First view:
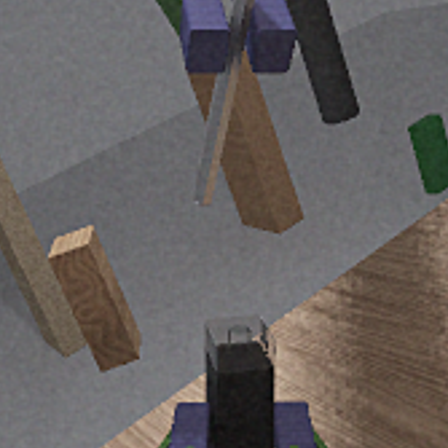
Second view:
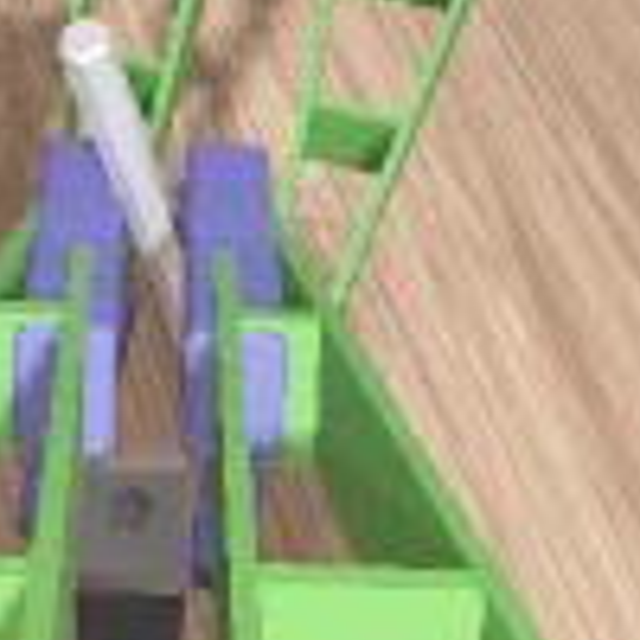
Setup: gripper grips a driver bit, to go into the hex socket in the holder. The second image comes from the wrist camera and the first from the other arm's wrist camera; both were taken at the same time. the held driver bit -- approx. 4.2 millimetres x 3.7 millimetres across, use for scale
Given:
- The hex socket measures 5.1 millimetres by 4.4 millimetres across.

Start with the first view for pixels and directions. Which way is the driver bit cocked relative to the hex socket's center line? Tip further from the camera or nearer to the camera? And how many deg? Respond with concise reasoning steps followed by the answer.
If it were straight, the driver bit would be seen about 74° from end-on
It's seen about 77° from end-on
Its tail end leans 77 - 74 = 3° further from the camera, so its tip points nearer to the camera
Answer: 3° nearer

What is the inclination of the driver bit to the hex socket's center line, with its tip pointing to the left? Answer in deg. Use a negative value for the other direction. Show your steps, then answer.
Tip at [200, 202]
30 mm back along its center line: [232, 52]
If it were straight, that would be at [200, 49]
The difference has a component of 32.0 px to the right
At about 5.29 px/mm, that's 32.0 / 5.29 = 6.0 mm
Its tail end leans asin(6.0 / 30) = 12° that way, so its tip points to the left
Answer: 12

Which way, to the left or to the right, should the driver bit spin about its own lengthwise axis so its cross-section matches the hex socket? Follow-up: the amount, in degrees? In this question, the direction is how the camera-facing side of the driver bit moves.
Unclear from this view: somewhere between 30° left and 7° right. A closer look or another angle would help.
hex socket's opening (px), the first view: [239, 329]
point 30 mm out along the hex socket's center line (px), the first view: [241, 191]
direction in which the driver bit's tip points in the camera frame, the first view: [-0.21, 0.96, 0.18]
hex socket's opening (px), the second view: [132, 508]
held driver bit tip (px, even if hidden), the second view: [218, 389]
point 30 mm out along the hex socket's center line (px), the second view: [133, 391]
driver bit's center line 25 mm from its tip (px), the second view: [172, 270]
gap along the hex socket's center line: 28.4 mm
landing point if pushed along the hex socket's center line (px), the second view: [208, 499]
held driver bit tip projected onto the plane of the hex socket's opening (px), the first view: [201, 335]

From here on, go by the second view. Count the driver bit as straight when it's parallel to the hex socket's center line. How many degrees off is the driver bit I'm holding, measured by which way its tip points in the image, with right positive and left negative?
12°
